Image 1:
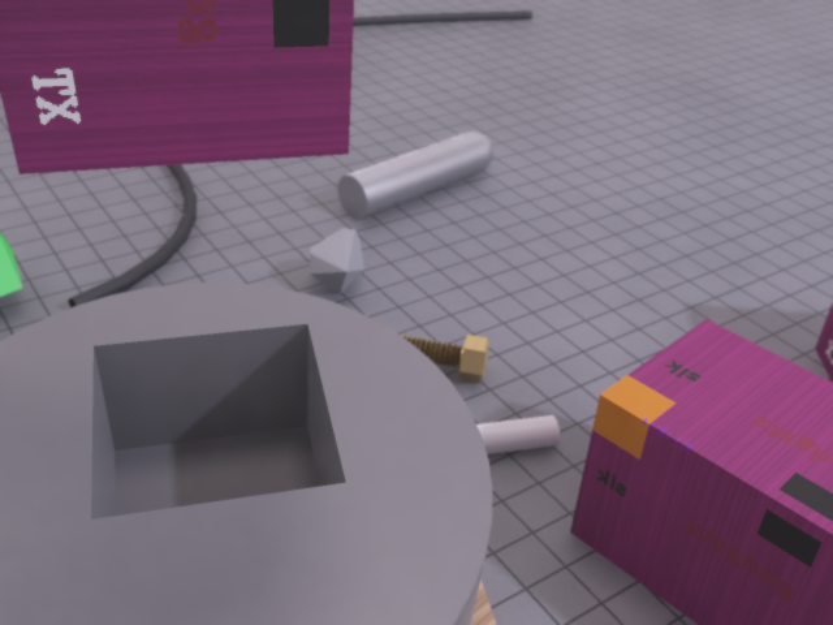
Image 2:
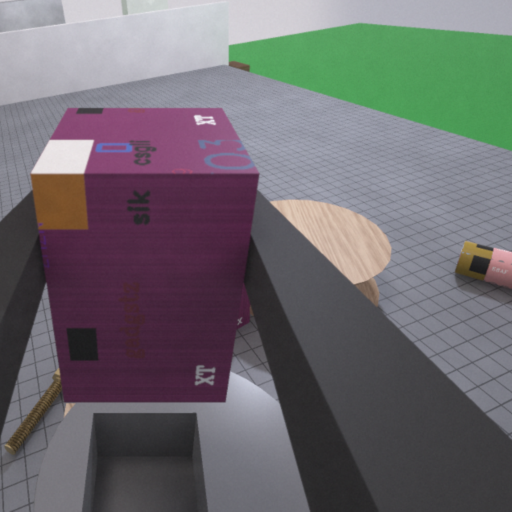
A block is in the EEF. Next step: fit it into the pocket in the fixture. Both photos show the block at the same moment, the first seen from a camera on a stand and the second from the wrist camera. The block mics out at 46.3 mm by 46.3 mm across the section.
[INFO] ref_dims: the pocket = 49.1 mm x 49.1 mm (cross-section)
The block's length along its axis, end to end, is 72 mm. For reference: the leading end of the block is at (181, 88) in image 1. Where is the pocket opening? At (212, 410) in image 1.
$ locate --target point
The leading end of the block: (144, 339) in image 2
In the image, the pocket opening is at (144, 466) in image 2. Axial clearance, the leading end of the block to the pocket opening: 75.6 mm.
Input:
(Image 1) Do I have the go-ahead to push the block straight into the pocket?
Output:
Yes. It's lined up and straight, so push it straight in.
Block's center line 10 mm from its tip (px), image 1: (175, 29)
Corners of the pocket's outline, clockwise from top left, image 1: (93, 346), (307, 323), (345, 482), (91, 519)
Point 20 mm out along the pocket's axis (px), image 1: (205, 341)
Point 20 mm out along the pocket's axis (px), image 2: (144, 438)
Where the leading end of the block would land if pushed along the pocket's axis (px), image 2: (144, 466)
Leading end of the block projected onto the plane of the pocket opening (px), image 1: (211, 410)
